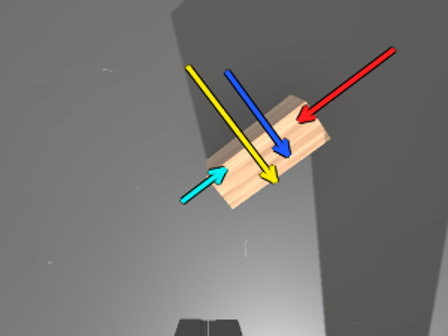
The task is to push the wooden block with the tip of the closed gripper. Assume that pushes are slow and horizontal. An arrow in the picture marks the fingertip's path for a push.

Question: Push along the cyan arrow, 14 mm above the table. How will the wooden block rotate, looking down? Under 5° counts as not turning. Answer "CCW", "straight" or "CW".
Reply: straight
